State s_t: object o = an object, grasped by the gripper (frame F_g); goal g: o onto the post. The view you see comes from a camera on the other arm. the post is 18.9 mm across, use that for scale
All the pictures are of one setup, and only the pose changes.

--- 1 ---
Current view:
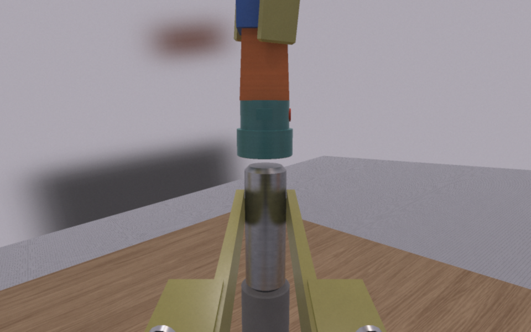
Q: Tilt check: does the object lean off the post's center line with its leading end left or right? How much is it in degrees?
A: 0.0 degrees

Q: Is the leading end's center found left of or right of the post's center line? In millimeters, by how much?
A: 0 mm

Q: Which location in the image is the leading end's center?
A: (264, 154)

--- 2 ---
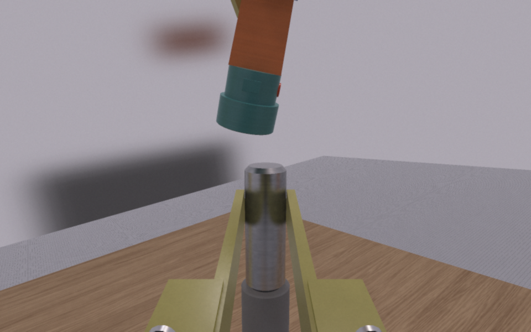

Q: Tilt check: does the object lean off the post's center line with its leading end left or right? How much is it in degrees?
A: 11.2 degrees left

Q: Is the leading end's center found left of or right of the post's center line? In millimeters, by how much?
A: 9 mm left

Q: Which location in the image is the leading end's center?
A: (244, 126)

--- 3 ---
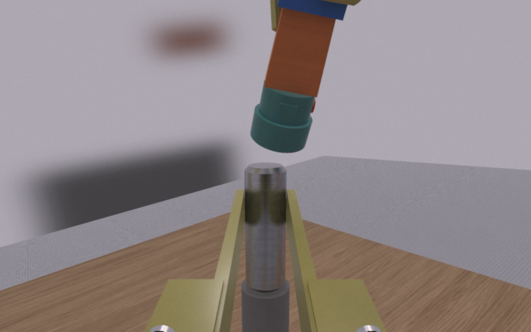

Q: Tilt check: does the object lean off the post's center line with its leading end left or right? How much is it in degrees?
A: 11.2 degrees left

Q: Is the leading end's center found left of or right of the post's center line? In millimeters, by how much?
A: 6 mm right

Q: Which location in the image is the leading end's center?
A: (277, 138)

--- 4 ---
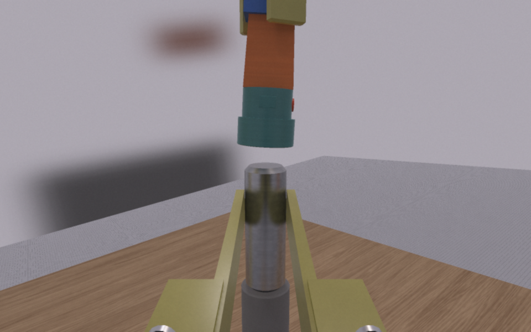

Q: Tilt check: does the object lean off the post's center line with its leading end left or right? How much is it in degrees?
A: 2.9 degrees left

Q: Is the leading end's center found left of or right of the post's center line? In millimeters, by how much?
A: 0 mm

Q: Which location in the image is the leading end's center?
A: (265, 144)

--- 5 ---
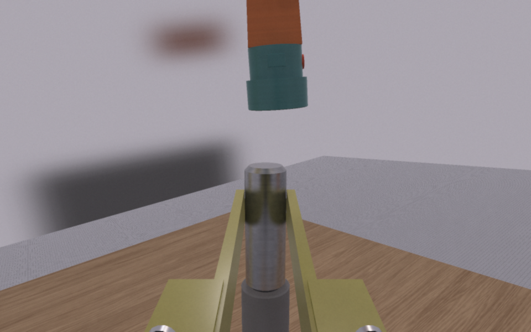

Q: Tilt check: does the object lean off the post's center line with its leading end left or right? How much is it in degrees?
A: 3.7 degrees right

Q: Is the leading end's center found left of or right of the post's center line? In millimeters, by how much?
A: 5 mm right

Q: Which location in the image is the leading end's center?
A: (278, 107)

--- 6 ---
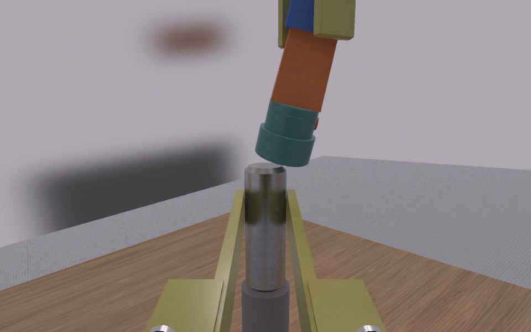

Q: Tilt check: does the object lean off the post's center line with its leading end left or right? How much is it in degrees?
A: 12.8 degrees left

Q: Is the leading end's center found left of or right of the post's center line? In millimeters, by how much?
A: 7 mm right

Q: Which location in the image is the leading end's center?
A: (281, 155)

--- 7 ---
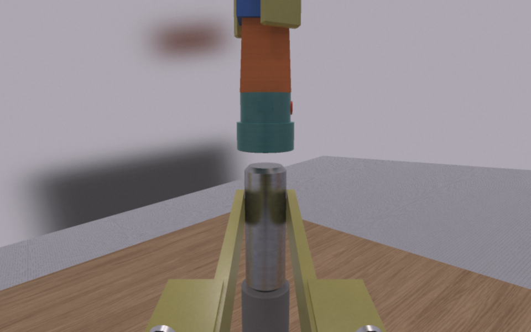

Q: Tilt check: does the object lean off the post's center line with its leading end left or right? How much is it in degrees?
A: 0.0 degrees

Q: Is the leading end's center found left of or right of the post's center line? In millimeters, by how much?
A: 0 mm

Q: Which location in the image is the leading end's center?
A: (265, 149)

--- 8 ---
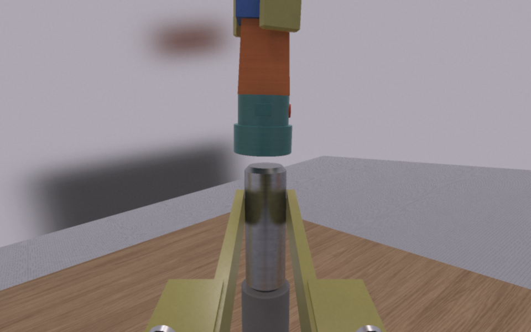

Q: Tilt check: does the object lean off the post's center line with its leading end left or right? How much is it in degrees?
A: 1.4 degrees left

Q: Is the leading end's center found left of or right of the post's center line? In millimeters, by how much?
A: 1 mm left

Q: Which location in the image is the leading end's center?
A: (262, 152)
